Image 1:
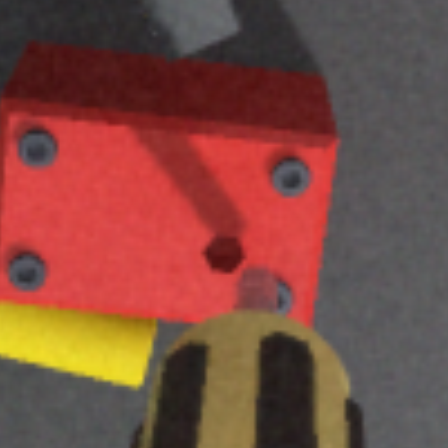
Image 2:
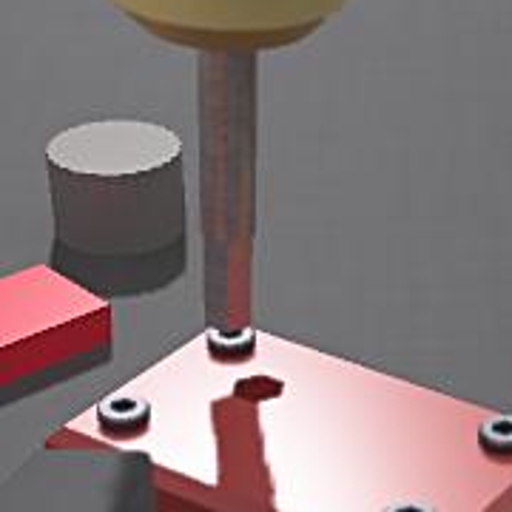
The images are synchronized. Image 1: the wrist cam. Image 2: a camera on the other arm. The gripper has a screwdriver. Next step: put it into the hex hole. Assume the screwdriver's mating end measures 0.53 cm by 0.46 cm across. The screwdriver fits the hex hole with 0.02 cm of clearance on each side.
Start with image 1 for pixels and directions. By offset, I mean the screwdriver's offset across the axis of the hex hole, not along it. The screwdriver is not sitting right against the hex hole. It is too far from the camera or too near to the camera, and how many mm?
Too far from the camera, by 2 mm.
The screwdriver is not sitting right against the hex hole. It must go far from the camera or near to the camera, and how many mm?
Near to the camera, by 2 mm.
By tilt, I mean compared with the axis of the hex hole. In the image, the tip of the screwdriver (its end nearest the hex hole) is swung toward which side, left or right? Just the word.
right
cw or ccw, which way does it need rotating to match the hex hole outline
cw
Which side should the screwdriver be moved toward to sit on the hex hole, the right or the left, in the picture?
left
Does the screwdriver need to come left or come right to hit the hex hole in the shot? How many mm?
Left, 4 mm
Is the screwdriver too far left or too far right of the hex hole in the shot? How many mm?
Right, 4 mm
